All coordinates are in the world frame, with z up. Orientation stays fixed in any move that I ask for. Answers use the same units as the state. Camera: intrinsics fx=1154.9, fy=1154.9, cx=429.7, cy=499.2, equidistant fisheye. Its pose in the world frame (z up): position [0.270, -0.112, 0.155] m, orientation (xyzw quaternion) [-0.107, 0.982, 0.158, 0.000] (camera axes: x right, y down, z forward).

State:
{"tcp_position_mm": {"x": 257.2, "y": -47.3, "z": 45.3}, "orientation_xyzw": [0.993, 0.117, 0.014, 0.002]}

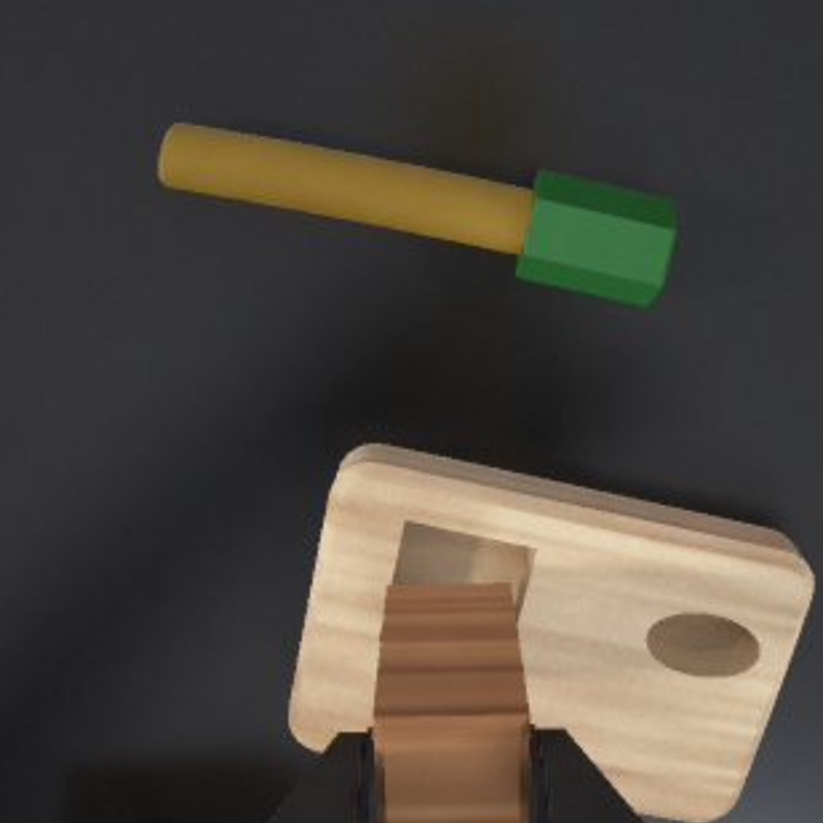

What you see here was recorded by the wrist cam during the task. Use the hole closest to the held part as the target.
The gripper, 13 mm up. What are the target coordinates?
{"x": 257.2, "y": -47.3, "z": 58.3}
